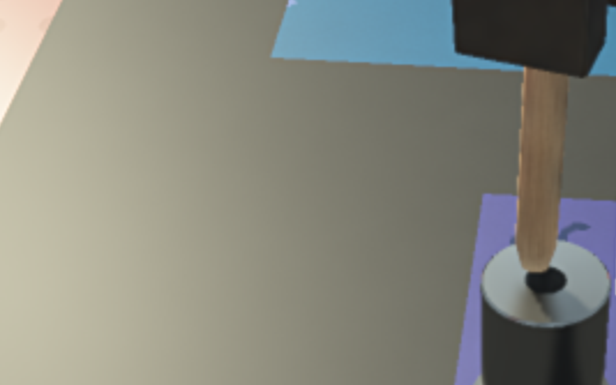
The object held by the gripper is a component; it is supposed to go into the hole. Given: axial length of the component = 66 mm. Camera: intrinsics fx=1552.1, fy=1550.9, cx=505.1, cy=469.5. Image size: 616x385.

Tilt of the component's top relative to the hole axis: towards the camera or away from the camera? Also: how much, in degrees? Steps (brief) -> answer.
Tip at (534, 263)
30 mm back along its center line: (545, 89)
If it were straight, that would be at (539, 99)
The difference has a component of 10.7 px away from the camera
At about 4.23 px/mm, that's 10.7 / 4.23 = 2.5 mm
Its top leans asin(2.5 / 30) = 5° that way, so its tip points towards the camera
So: away, 5°
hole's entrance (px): (545, 280)
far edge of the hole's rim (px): (546, 265)
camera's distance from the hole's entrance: 24.1 cm
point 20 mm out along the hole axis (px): (549, 175)
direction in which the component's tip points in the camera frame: [-0.04, 0.72, 0.69]
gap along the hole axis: 2.8 mm
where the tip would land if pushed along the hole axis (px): (534, 277)
